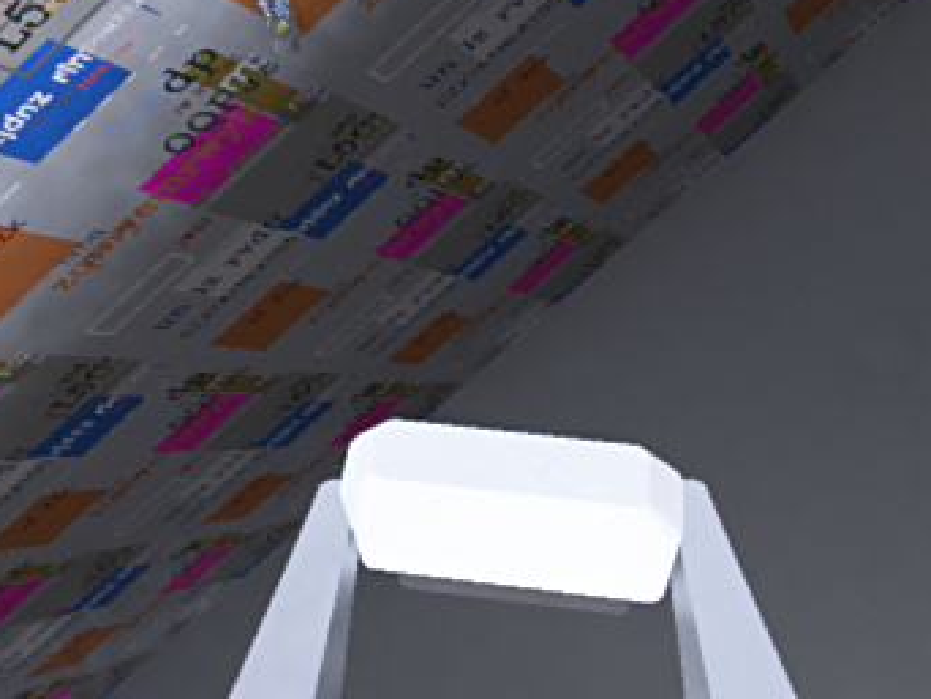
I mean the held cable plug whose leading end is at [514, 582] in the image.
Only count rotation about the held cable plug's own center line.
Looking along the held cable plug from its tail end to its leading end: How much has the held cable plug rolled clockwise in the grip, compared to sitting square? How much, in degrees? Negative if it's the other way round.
6

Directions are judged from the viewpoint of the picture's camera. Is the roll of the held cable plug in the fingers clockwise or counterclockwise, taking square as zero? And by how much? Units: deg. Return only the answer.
6 degrees clockwise

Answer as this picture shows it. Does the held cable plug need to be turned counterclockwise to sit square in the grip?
yes
